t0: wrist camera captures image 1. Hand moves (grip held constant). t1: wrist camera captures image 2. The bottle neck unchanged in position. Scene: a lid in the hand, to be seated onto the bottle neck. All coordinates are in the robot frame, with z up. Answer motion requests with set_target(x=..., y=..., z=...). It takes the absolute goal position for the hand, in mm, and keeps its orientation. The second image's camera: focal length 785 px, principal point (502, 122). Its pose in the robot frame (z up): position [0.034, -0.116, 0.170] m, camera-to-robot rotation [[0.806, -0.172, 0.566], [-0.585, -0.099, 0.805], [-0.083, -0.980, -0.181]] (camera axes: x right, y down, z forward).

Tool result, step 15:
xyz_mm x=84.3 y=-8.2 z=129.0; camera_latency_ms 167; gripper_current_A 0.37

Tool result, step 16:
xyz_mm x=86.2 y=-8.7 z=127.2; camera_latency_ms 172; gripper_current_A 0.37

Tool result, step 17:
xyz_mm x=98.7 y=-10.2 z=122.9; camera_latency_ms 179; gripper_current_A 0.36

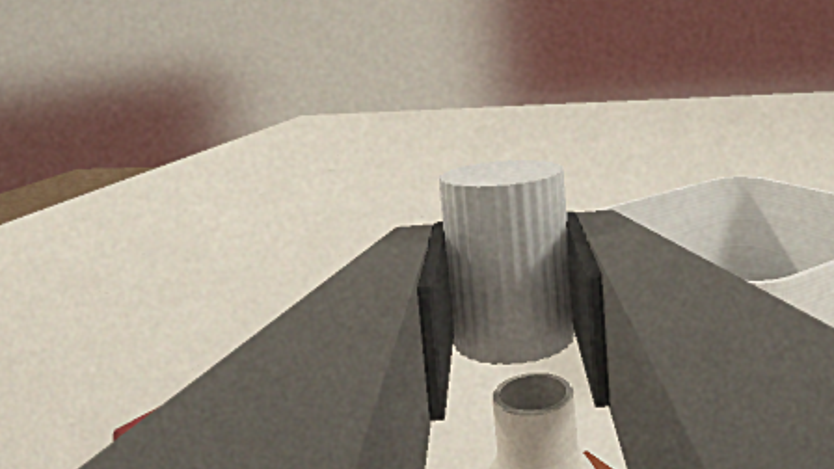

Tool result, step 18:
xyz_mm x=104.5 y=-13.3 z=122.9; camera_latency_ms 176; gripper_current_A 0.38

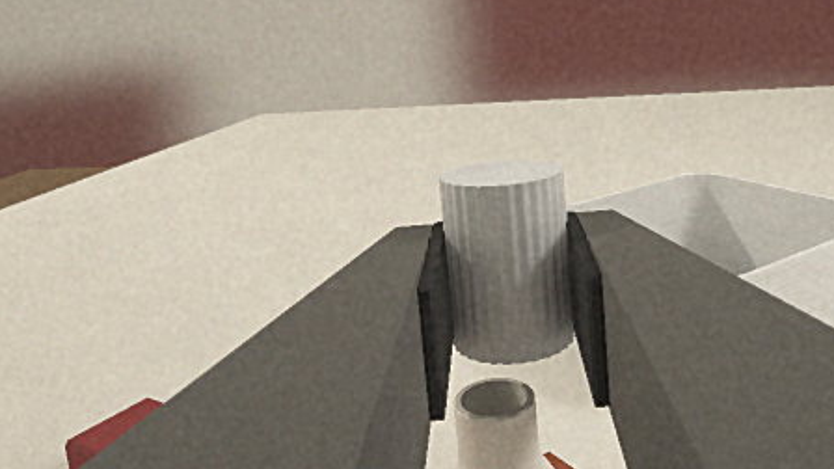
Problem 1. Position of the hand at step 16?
x=86.2 y=-8.7 z=127.2
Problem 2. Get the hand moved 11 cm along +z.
set_target(x=104.5, y=-13.3, z=232.9)
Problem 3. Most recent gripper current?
0.38 A
